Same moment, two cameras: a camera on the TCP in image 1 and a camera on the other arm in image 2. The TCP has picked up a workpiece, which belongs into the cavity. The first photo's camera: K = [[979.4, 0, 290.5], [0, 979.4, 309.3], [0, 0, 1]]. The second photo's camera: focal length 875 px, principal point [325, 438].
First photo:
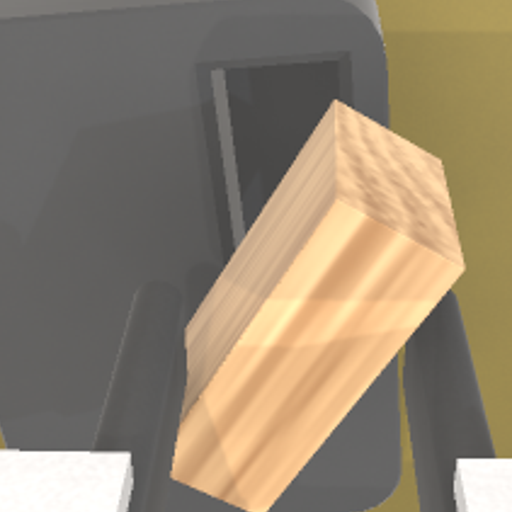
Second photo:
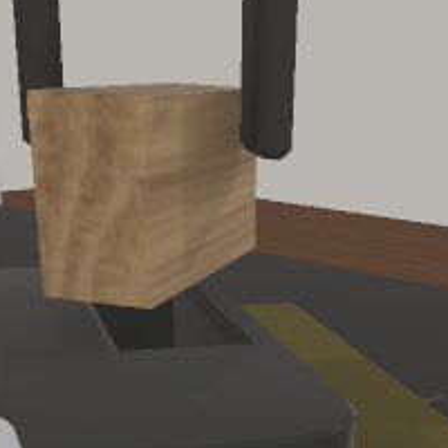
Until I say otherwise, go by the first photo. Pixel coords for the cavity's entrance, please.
[288, 221]
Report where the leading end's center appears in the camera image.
[300, 256]
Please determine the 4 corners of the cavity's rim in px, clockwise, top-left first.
[209, 74], [338, 64], [356, 346], [247, 353]
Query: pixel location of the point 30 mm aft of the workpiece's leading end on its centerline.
[295, 371]
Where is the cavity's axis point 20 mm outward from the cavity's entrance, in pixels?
[285, 285]
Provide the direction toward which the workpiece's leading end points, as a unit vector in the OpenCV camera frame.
[0.03, -0.56, 0.83]
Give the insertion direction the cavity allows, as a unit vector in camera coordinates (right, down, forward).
[0.02, -0.55, 0.84]
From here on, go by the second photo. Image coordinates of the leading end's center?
[163, 269]
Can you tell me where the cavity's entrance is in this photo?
[151, 304]
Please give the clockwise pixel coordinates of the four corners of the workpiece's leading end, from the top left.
[43, 296], [171, 239], [255, 248], [151, 309]
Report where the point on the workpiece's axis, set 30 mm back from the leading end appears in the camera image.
[158, 96]
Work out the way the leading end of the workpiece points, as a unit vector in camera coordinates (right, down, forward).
[-0.05, 0.91, 0.40]
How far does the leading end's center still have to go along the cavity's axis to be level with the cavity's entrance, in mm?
7.3 mm
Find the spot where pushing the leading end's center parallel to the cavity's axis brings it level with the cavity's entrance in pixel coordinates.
[163, 307]
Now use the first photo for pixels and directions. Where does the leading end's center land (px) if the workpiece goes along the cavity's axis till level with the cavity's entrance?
[300, 235]
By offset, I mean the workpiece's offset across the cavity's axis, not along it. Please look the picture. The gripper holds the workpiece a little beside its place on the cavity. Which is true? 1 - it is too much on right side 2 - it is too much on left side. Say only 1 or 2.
1
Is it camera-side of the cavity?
No.
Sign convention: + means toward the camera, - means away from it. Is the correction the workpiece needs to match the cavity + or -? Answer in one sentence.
The correction is +.
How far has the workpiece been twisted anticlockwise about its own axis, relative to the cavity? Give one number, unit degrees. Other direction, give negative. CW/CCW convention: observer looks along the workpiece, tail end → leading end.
-35
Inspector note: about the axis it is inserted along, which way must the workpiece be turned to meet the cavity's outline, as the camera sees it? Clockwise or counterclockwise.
counterclockwise
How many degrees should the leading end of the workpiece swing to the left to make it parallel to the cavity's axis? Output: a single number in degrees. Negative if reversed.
0
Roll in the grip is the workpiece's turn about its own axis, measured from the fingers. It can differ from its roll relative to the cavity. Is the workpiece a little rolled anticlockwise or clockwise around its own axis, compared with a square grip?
clockwise
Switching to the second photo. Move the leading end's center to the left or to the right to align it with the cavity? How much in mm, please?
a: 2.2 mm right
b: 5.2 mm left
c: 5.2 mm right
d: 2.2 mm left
d
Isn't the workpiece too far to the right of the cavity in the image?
Yes
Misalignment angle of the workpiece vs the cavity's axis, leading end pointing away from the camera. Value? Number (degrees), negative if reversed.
1
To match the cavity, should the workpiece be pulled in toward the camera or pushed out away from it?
Pushed out
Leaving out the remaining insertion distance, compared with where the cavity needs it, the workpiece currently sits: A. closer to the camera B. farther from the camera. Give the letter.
A
